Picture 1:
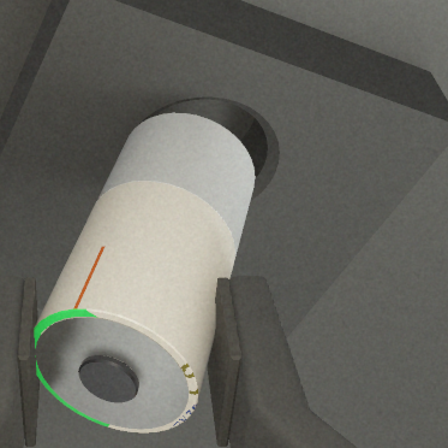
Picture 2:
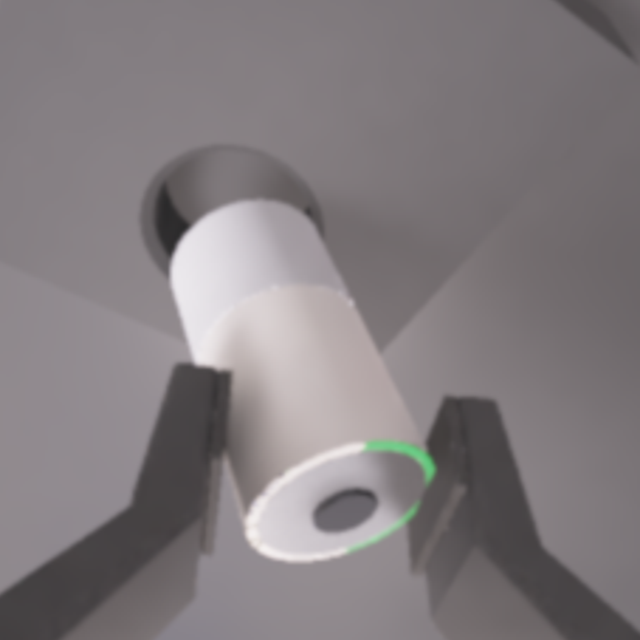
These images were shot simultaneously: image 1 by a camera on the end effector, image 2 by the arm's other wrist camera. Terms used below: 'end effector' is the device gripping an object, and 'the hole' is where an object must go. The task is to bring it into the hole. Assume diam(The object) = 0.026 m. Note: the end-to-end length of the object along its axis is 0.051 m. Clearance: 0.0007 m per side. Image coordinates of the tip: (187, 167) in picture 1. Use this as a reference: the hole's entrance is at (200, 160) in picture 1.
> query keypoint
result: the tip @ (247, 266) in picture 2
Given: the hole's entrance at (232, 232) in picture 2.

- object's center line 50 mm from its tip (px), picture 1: (110, 375)
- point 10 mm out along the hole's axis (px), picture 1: (206, 194)
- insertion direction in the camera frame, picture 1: [0.00, -0.57, 0.82]
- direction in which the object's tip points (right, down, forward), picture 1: [0.32, -0.52, 0.79]
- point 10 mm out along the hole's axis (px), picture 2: (227, 267)
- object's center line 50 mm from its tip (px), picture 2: (343, 507)
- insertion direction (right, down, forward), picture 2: [0.02, -0.75, 0.66]
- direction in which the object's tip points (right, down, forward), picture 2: [-0.29, -0.76, 0.58]
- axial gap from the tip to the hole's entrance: 5.3 mm
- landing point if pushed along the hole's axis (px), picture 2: (249, 248)
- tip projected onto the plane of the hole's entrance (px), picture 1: (185, 150)
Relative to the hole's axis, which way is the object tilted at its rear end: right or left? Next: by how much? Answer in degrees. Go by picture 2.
right, 18°
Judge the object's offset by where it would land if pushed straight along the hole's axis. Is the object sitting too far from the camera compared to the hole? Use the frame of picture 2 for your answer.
Yes
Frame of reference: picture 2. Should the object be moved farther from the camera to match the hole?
No
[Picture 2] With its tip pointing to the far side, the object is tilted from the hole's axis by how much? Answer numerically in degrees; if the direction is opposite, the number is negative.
-1
